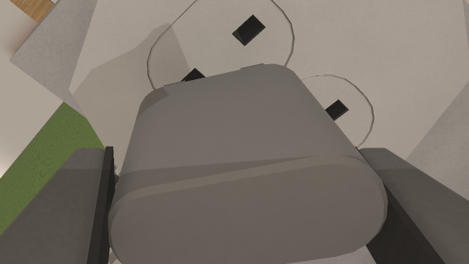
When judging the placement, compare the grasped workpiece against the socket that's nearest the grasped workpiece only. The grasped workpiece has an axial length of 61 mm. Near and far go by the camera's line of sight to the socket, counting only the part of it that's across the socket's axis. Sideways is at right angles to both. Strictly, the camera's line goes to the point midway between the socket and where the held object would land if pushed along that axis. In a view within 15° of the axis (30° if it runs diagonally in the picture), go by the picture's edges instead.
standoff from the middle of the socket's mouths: 3.8 mm

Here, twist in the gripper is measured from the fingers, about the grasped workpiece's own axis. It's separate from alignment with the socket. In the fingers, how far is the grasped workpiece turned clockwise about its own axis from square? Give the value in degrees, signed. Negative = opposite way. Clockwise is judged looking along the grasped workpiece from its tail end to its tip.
-15
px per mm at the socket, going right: 3.6

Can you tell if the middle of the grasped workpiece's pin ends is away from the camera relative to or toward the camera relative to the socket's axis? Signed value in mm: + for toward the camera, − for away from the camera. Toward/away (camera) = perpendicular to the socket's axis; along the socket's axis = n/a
-4.5

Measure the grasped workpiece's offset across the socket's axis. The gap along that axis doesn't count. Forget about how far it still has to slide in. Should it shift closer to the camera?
Yes
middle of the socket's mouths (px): (219, 57)

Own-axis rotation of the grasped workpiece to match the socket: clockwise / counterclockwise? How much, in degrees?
counterclockwise, 32°

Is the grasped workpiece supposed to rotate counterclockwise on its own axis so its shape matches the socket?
yes
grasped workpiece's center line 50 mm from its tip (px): (232, 181)

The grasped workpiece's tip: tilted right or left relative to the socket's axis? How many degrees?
right, 2°

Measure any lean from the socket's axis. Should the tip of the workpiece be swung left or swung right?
It should be swung left.
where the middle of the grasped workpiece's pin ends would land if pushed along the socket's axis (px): (212, 74)
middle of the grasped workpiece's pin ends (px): (213, 80)

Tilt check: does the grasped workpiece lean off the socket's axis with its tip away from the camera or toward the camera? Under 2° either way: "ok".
away

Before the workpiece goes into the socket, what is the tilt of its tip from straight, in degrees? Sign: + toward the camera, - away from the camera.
-9°
